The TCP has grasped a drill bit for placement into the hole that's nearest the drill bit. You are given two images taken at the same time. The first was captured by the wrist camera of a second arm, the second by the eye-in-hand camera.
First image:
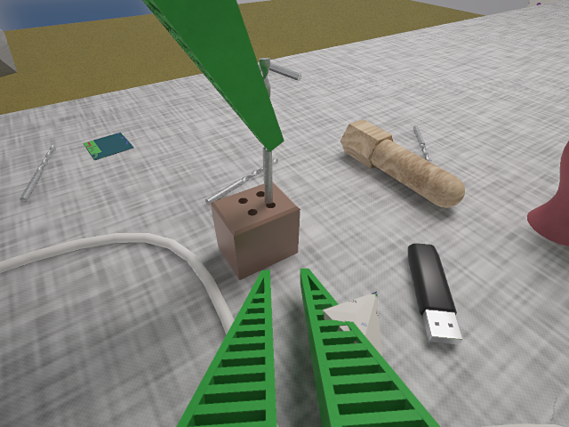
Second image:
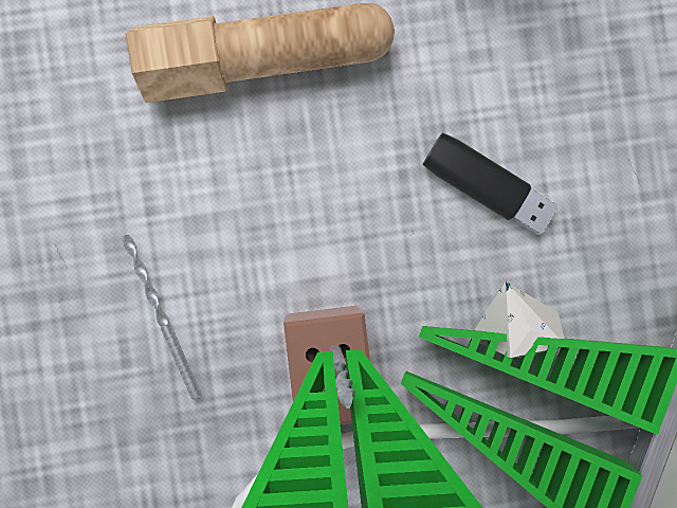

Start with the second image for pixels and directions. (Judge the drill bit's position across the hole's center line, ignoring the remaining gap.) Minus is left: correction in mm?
2.5 mm
